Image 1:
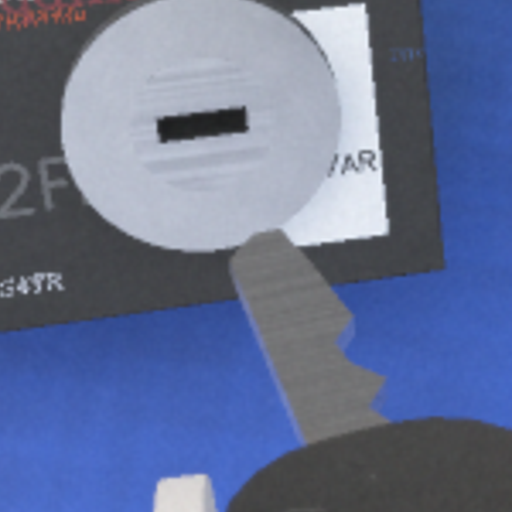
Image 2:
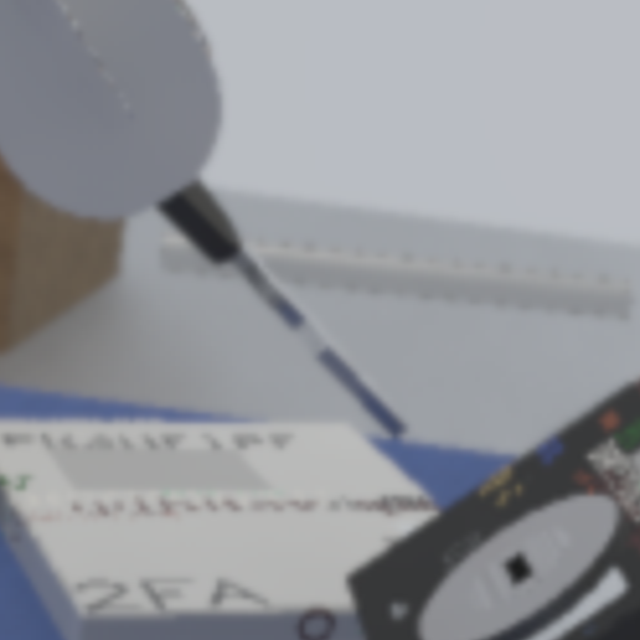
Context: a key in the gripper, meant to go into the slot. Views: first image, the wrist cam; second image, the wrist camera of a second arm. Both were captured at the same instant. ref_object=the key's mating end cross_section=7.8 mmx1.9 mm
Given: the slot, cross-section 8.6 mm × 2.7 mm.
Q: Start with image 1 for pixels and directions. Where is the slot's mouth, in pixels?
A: (202, 124)

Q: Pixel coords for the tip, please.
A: (267, 240)

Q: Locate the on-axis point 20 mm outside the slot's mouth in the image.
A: (209, 212)

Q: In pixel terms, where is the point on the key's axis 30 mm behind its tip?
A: (361, 448)

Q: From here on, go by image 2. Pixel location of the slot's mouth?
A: (518, 569)

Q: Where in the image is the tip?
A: (399, 430)

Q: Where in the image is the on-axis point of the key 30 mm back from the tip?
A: (226, 241)

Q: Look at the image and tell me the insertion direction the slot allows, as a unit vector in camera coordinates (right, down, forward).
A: [0.51, 0.82, 0.25]

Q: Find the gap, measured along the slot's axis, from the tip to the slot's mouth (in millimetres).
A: 23 mm

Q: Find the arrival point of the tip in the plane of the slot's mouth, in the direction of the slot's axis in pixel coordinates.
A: (511, 592)

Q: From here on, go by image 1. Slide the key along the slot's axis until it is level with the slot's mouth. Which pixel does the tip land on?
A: (253, 137)

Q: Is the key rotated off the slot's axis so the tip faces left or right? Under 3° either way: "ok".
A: Left

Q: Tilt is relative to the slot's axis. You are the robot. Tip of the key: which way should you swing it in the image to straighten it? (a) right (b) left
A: a

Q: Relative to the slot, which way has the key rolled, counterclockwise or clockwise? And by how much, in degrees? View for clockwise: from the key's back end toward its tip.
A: 0°

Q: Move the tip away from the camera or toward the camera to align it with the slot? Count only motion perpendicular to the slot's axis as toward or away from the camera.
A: Toward

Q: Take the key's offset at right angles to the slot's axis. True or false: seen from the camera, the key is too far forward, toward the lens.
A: False

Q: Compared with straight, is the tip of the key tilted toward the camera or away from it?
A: The tip is tilted 7° toward the camera.

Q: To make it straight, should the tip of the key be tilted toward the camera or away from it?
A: The tip should be tilted 7° away from the camera.

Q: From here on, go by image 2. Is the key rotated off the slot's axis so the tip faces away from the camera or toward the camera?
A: Away

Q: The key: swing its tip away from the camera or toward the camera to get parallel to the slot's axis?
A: Toward

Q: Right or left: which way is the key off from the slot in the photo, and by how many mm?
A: Left, 2 mm

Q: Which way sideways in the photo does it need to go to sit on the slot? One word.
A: right
